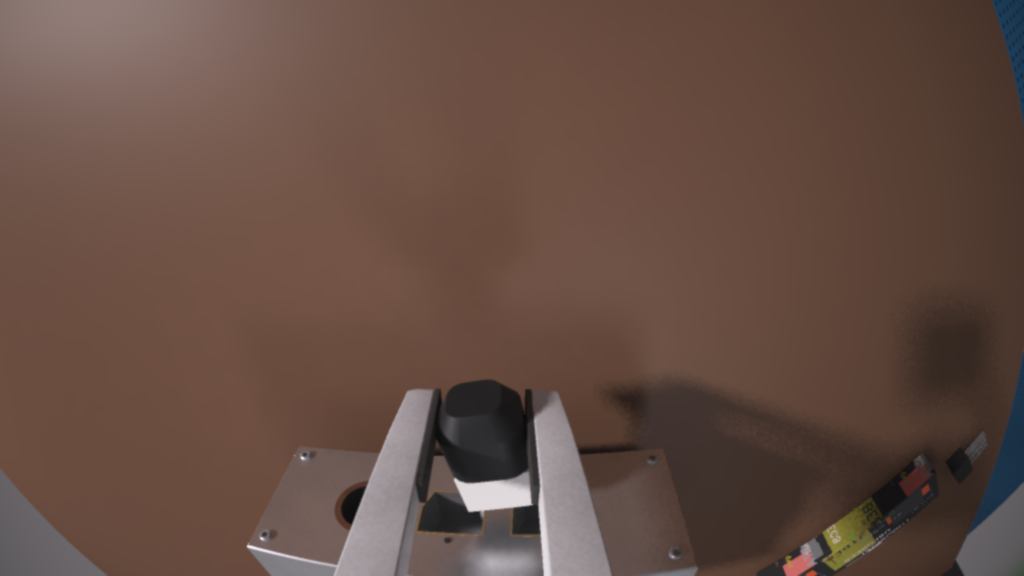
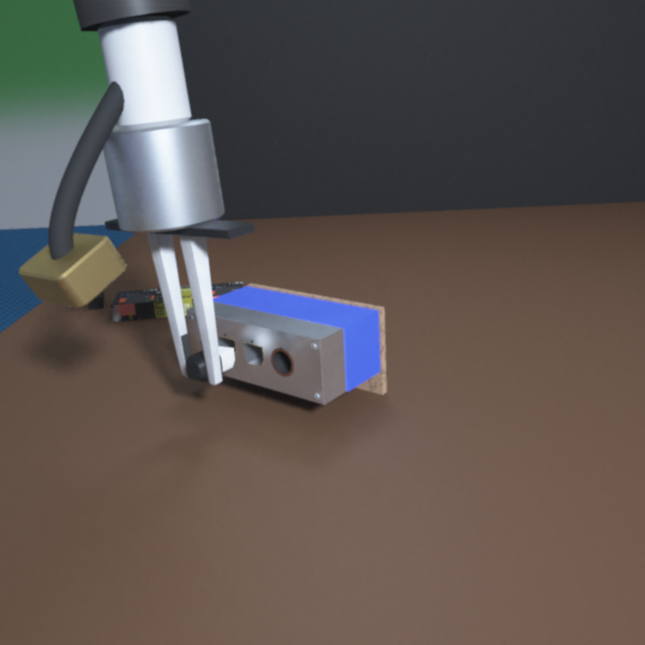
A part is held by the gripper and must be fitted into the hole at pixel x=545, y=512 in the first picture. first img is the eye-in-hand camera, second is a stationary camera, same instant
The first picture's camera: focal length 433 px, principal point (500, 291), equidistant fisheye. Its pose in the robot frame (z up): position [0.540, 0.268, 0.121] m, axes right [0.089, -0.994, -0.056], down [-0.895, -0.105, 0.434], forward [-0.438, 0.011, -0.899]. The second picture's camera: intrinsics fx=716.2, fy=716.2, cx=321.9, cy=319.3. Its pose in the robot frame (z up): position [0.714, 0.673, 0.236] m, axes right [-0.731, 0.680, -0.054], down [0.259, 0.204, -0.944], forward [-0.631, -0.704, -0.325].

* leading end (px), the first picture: (502, 487)
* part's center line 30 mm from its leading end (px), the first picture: (477, 413)
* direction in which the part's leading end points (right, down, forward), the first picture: [0.19, 0.86, 0.47]
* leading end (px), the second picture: (224, 356)
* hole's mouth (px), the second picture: (226, 347)
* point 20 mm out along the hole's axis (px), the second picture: (207, 356)
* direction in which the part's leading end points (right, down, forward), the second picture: [0.52, -0.25, 0.82]
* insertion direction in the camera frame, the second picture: [0.61, -0.29, 0.73]
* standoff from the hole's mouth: 13.4 mm
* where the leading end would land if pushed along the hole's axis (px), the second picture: (237, 350)
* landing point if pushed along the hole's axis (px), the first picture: (505, 513)
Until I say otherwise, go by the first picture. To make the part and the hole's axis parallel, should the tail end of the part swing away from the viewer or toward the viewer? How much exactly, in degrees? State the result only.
away, 3 deg
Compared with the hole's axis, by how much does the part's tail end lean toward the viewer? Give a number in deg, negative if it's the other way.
3
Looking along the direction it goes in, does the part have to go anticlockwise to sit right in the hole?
No
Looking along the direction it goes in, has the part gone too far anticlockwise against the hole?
Yes
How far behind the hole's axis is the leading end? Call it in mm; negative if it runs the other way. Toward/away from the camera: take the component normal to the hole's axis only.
0.5
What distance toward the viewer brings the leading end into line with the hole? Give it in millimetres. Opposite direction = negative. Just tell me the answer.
0.5
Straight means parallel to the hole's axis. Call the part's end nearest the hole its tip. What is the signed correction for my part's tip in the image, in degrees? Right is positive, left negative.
-7°
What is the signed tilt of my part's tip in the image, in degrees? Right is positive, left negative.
7°
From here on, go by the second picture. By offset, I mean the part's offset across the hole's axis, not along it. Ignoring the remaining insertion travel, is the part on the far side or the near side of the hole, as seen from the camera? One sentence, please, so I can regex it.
It is on the near side.
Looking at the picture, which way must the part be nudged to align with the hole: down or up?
Up
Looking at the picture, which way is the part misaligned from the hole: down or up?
Down
